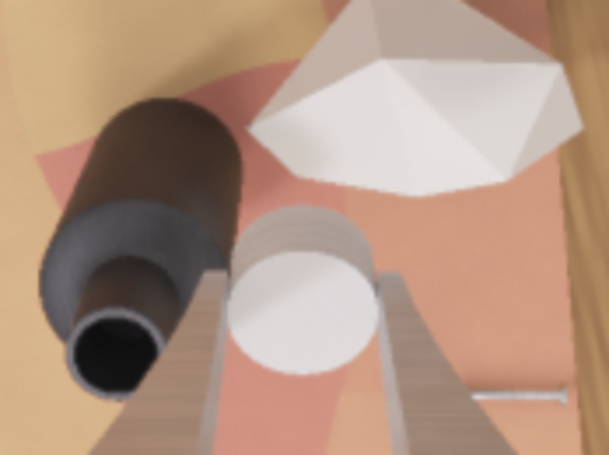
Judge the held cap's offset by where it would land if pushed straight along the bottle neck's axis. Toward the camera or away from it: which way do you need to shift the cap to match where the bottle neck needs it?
Away
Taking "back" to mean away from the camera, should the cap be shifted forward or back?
back
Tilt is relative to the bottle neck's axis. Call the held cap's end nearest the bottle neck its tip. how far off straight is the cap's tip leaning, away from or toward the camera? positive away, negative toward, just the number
-10.8°
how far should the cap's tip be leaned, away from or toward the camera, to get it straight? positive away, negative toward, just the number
+10.8°
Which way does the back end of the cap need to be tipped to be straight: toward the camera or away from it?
The back end needs to be tipped toward the camera.
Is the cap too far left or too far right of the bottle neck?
right
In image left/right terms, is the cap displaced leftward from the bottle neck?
No
